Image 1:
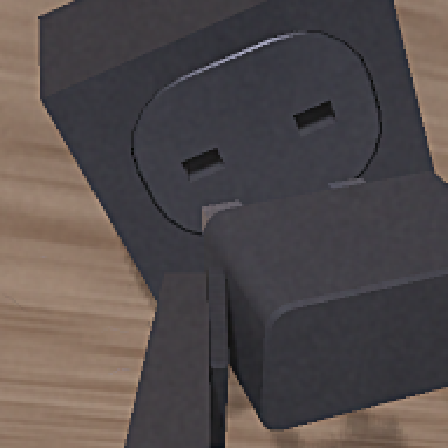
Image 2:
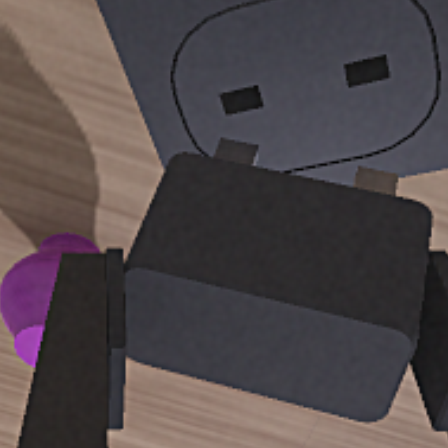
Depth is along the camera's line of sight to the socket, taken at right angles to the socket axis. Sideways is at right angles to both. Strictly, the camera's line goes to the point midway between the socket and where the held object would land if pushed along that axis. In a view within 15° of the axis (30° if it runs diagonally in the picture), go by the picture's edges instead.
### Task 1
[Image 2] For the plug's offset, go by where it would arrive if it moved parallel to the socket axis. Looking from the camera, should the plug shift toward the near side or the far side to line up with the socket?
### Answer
Near side

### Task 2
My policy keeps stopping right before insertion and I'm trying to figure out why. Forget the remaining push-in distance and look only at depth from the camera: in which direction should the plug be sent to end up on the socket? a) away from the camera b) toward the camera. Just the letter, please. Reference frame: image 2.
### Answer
b

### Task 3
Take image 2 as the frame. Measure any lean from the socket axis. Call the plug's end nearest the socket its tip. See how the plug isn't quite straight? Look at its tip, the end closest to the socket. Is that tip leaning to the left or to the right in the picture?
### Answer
Right

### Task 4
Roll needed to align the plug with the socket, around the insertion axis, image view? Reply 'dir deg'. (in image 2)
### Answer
ccw 21
